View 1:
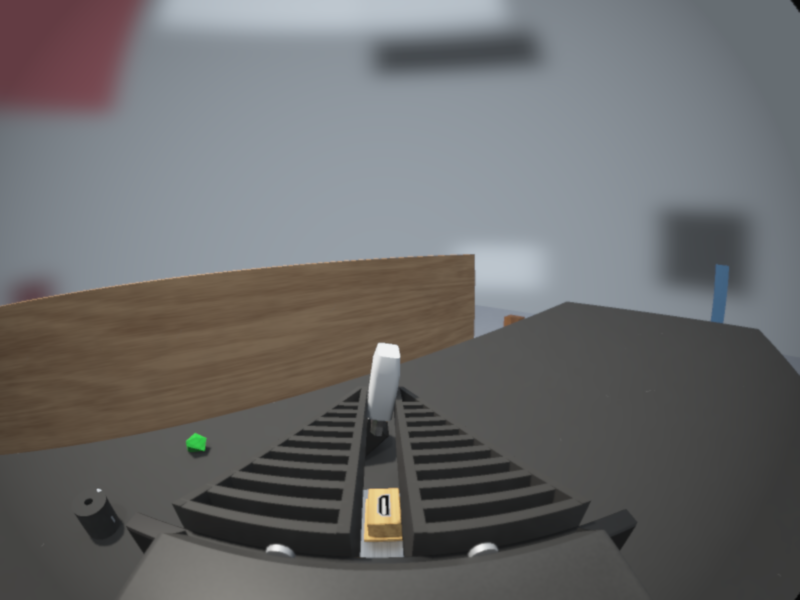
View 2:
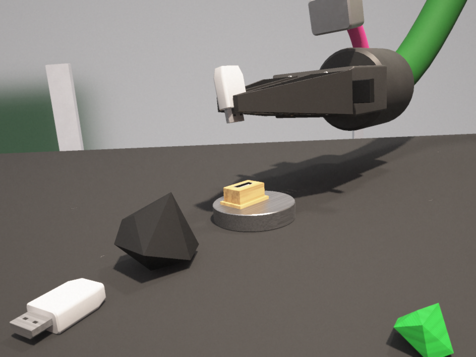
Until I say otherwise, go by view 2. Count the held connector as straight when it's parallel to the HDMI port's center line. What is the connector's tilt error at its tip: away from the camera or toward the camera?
The tip is off by 8° toward the camera.

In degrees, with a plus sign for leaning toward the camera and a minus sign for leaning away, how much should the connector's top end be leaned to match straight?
+8°

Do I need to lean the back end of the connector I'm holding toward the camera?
Yes.

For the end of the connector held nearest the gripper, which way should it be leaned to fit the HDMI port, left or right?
right

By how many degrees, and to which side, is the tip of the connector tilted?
7° to the right

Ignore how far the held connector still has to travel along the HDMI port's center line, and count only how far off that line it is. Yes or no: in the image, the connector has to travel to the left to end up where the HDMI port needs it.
No

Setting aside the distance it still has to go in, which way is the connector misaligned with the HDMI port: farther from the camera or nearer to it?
Nearer

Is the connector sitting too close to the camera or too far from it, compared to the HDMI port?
Too close
